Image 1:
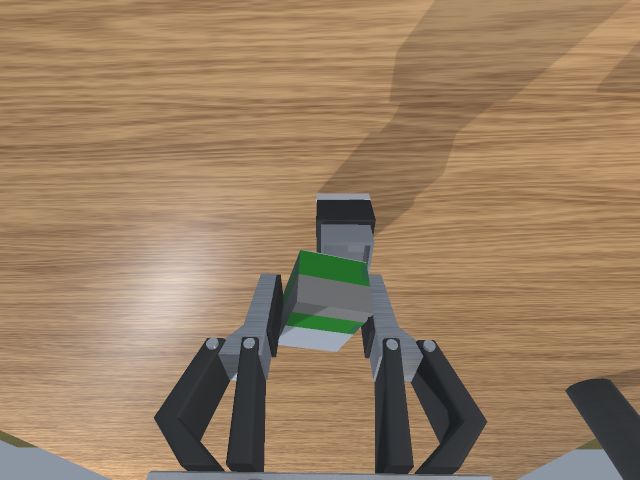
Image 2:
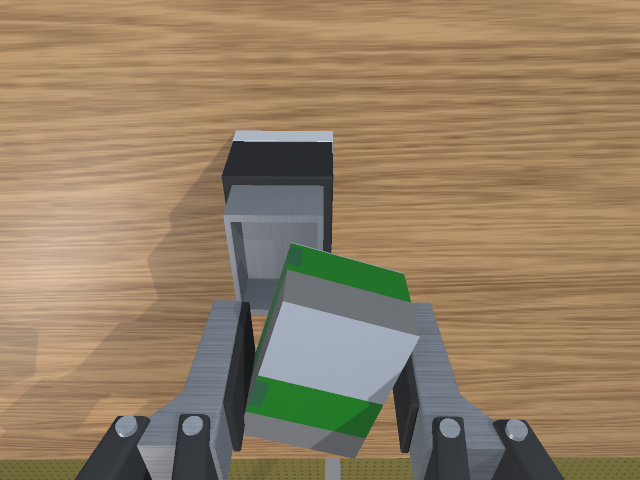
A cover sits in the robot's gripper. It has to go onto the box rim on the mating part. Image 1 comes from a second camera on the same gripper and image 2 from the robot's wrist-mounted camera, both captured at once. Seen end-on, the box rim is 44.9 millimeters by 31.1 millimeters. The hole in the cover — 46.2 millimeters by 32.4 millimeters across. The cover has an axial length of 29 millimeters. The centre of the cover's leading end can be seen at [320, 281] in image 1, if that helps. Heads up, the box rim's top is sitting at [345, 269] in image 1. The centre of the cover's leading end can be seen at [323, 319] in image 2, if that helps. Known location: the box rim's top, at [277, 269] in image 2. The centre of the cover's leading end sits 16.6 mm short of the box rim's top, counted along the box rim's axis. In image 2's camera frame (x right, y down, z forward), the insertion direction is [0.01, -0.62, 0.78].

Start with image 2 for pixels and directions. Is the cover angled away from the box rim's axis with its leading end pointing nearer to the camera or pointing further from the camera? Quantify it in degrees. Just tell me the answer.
further, 9°
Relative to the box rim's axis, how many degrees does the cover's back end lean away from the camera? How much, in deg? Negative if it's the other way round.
-9
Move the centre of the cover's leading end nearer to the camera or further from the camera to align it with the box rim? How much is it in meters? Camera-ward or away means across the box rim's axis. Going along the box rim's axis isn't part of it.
nearer, 0.0056 m
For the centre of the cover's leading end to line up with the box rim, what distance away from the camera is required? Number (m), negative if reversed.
-0.0056
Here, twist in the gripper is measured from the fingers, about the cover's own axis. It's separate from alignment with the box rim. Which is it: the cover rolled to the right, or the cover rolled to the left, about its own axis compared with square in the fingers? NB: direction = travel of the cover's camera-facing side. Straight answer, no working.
right
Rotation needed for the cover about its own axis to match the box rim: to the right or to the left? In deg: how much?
left, 17°
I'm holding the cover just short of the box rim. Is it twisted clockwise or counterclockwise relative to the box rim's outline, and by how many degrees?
Clockwise, 17 degrees.
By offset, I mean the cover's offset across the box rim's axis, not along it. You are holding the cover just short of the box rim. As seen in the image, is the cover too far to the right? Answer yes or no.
Yes
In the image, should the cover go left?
Yes
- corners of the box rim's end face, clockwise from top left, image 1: [321, 241], [374, 242], [365, 293], [320, 292]
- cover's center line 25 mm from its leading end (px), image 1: [320, 322]
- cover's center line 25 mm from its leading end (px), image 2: [322, 377]
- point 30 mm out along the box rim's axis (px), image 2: [268, 338]
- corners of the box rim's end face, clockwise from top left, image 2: [223, 215], [323, 215], [322, 315], [238, 314]
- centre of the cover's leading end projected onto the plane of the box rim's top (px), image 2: [323, 284]
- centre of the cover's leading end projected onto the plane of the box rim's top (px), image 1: [320, 261]
